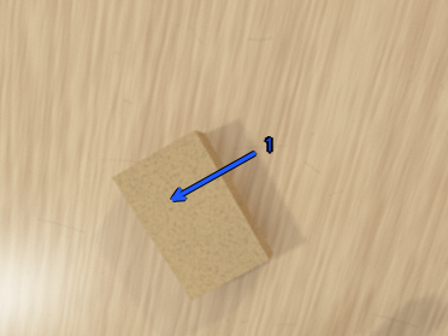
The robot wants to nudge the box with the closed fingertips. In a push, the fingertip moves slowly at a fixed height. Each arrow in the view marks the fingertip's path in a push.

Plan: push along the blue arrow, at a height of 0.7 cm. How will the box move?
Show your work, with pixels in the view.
The push goes from [254, 153] to [173, 198].
In the view, it goes mostly left.
The center of mass is at [198, 217].
The push's line passes above the center of mass.
Pushing left, above the center of mass, turns it counterclockwise.
Answer: It slides, and turns counterclockwise by about 40° (seen from above).
